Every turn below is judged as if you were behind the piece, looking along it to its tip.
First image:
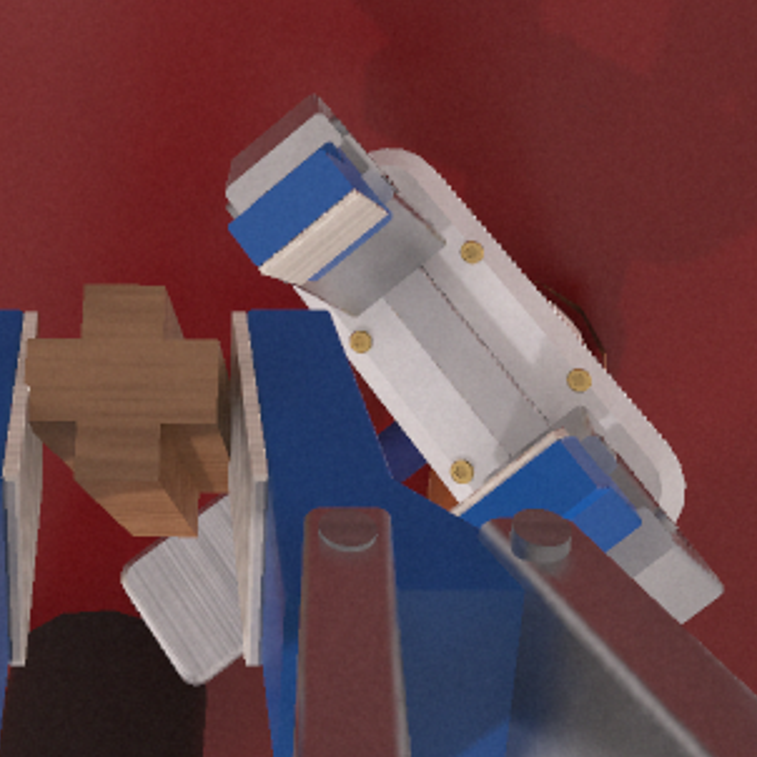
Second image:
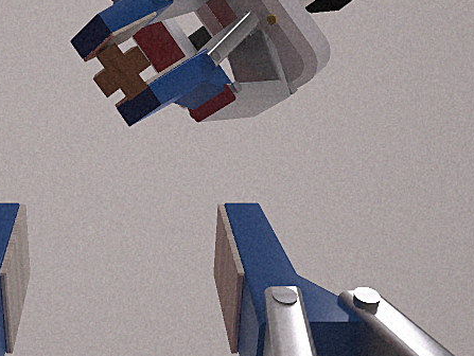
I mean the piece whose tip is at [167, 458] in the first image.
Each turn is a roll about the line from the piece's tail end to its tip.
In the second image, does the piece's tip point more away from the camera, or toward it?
toward
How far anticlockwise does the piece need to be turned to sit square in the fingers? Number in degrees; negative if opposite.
2
